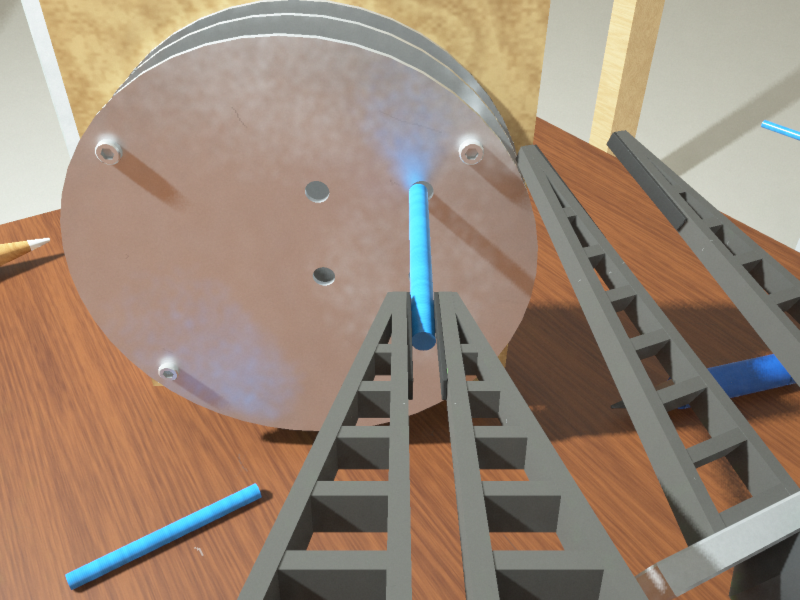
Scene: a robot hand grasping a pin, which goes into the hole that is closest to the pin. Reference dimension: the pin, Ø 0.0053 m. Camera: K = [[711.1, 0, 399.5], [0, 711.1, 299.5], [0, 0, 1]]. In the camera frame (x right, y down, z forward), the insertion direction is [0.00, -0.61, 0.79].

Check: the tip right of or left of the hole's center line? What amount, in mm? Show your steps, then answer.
Tip at (418, 192), hole at (421, 191)
Gap along the axis ≈ 0.2 mm
Pushed straight in, it lands at (418, 191)
Its miss has a component of 3.0 px left
Scale that way ≈ 3.52 px/mm
Offset = 3.0 / 3.52 = 0.9 mm
=> left, 0.9 mm
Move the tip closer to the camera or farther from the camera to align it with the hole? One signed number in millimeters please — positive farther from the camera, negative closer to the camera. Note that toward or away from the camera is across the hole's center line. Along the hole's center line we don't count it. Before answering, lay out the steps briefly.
Tip at (418, 192), hole at (421, 191)
Gap along the axis ≈ 0.2 mm
Pushed straight in, it lands at (418, 191)
Its miss has a component of 0.2 px closer to the camera
Scale that way ≈ 3.11 px/mm
Offset = 0.2 / 3.11 = 0.1 mm
=> 0.1
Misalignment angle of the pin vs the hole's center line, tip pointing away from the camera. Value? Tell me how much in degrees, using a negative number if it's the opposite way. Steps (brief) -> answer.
Tip at (418, 192)
50 mm back along its center line: (422, 300)
If it were straight, that would be at (422, 300)
The difference has a component of 0.2 px closer to the camera
At about 3.46 px/mm, that's 0.2 / 3.46 = 0.1 mm
Its tail end leans asin(0.1 / 50) = 0° that way
=> 0
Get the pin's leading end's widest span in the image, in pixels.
19 px
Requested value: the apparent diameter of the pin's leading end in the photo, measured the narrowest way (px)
16 px
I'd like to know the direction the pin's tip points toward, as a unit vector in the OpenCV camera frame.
[0.00, -0.61, 0.79]
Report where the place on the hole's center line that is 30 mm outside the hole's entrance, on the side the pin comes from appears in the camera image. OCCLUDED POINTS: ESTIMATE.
(424, 250)
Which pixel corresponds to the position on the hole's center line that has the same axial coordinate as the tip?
(421, 192)
